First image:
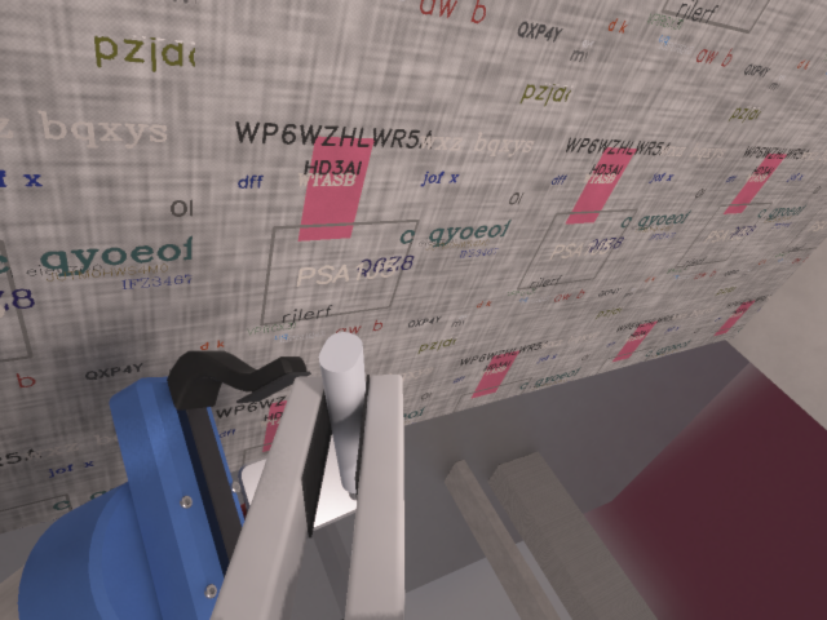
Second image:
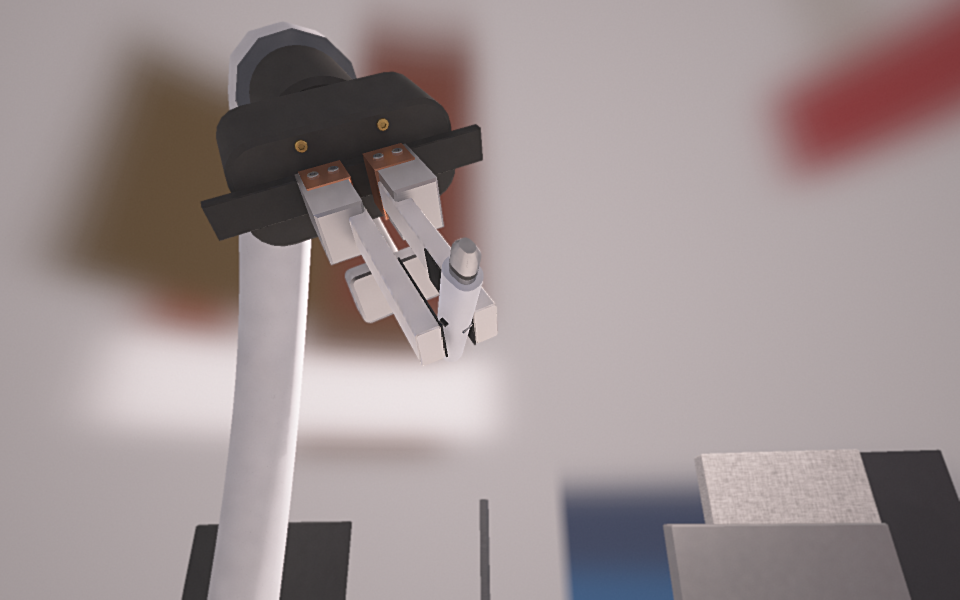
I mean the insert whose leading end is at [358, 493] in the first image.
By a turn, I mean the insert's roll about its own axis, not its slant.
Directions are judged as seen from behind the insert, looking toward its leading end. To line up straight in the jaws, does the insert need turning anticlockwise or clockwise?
Anticlockwise
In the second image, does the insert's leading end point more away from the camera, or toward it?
Toward
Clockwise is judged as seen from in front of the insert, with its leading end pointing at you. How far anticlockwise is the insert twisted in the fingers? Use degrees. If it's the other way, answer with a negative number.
20
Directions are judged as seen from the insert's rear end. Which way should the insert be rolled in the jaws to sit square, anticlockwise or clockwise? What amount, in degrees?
Anticlockwise, 20°
